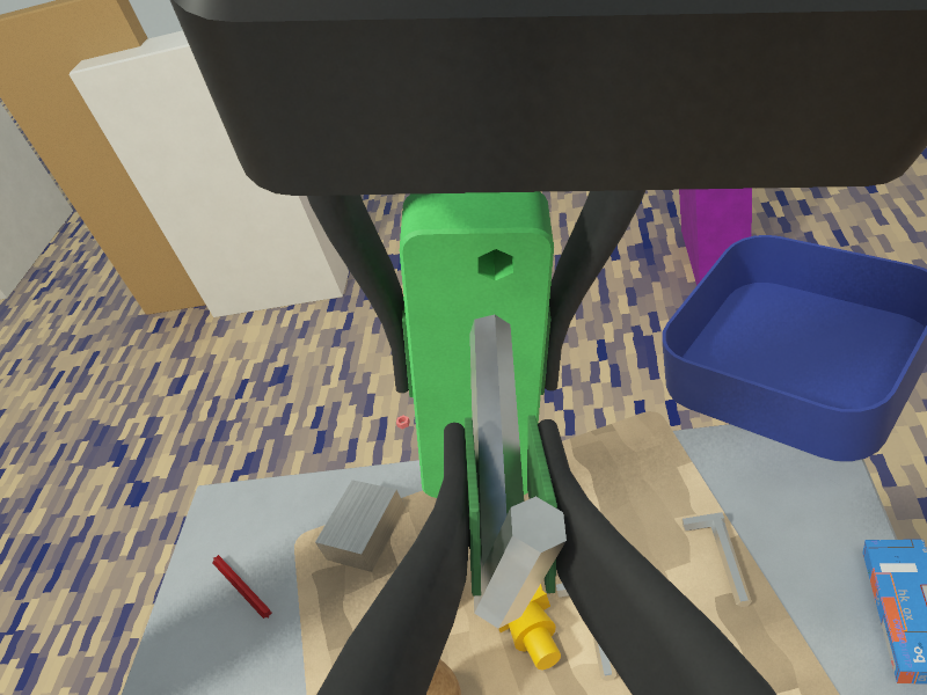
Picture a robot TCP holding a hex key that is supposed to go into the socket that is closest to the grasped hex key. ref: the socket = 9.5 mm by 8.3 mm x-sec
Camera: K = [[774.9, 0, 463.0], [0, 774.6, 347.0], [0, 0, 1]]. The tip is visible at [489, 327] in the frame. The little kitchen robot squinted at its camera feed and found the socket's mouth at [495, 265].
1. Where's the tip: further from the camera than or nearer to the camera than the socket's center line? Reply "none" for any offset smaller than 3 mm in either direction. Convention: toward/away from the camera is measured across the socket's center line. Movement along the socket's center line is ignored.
none

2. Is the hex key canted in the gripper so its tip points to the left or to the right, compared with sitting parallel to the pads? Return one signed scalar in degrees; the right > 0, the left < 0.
1

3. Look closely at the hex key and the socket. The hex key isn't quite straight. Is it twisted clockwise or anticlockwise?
clockwise

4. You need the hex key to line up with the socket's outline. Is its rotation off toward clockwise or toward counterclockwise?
It's off toward clockwise.
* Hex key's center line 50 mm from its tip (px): [500, 535]
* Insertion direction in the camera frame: [-0.01, -0.72, 0.69]
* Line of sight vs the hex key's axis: 45°
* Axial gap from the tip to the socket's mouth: 18.6 mm
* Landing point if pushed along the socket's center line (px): [487, 270]
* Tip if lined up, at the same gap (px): [498, 321]
